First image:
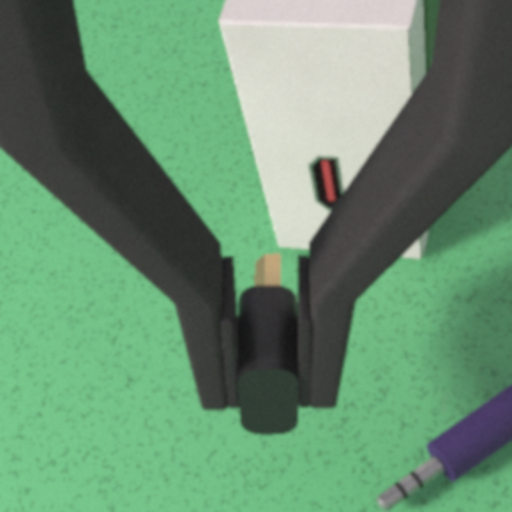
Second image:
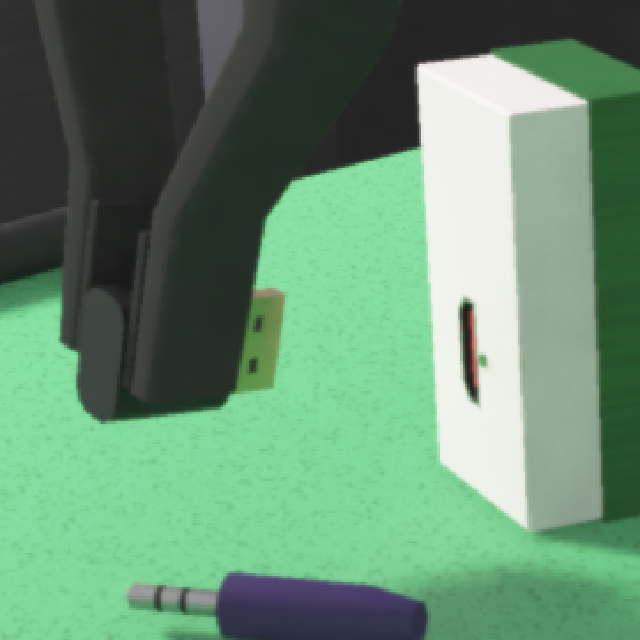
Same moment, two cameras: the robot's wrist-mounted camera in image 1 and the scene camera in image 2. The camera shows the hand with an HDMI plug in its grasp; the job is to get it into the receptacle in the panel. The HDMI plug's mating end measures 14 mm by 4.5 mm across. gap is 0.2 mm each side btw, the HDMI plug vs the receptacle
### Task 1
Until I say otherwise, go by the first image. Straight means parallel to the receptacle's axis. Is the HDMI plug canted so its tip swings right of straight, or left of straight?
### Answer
Left
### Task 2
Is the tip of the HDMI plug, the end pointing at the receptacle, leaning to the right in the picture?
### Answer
No
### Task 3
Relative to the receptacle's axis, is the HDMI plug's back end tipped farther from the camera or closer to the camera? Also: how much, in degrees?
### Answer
12 degrees closer
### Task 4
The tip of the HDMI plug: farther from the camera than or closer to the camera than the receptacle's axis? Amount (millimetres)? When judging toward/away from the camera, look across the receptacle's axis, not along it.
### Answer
3.7 mm closer
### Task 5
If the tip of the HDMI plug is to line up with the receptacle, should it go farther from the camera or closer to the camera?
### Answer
farther
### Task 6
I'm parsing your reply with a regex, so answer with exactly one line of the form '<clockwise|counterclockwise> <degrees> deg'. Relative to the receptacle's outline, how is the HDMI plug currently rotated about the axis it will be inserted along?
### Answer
clockwise 8 deg
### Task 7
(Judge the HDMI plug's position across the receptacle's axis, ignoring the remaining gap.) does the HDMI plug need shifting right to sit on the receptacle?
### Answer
yes
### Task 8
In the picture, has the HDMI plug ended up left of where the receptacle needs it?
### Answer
Yes
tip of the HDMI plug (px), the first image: (268,281)
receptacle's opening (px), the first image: (327,184)
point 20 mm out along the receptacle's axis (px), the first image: (305,268)
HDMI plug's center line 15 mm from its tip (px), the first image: (268,345)
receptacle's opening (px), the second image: (469,349)
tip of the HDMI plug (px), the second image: (272,335)
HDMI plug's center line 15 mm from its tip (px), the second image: (179,346)
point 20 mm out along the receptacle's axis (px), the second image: (336,373)
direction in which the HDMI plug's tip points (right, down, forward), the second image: [0.73, -0.17, 0.67]
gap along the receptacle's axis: 27.3 mm
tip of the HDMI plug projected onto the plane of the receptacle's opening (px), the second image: (454,304)
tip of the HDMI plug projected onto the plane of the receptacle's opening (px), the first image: (300,163)
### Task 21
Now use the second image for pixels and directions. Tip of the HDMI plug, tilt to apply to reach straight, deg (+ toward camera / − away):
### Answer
17°
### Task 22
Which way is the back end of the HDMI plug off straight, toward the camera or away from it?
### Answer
Toward the camera, by 17°.
